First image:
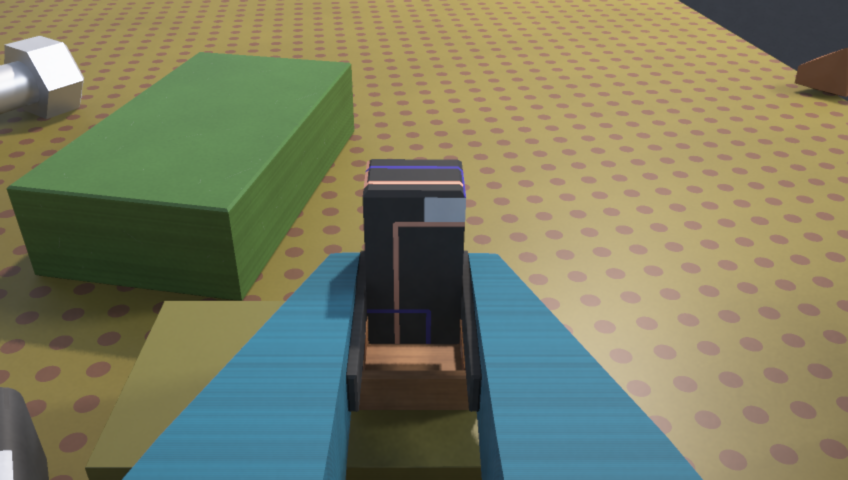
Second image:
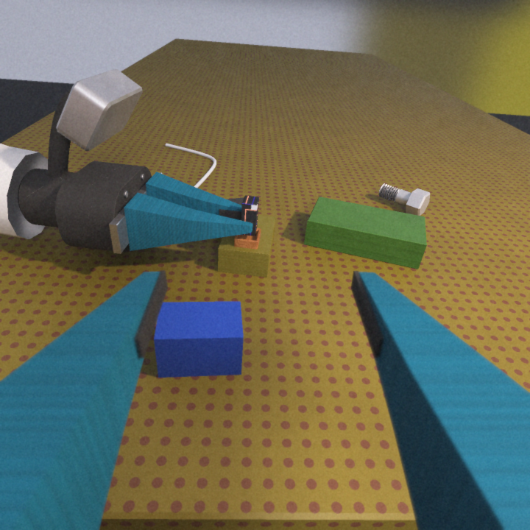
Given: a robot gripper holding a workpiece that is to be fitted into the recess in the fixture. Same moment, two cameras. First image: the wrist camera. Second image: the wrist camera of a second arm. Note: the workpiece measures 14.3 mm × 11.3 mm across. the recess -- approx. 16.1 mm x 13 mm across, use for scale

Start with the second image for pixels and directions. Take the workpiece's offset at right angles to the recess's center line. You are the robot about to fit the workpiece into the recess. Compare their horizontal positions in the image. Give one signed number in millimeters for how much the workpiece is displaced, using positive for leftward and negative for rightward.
-0.7 mm
